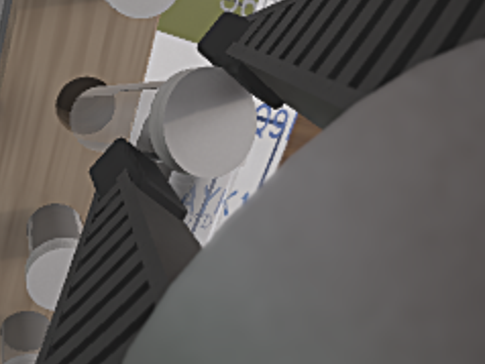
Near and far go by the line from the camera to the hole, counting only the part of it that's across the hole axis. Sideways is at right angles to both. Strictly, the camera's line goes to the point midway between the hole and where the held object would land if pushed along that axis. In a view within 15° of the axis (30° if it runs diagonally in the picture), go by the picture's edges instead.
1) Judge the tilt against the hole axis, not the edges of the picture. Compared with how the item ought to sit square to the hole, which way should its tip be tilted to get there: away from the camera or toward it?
Toward it
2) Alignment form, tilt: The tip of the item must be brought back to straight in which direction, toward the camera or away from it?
The tip must be brought back 7° toward the camera.
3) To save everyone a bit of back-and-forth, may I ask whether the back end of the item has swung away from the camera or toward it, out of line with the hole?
Toward
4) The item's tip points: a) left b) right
a
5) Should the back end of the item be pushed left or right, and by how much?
Left, 18°
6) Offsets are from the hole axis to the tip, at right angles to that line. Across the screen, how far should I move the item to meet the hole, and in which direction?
1 mm to the left
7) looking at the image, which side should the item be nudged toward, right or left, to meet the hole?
left
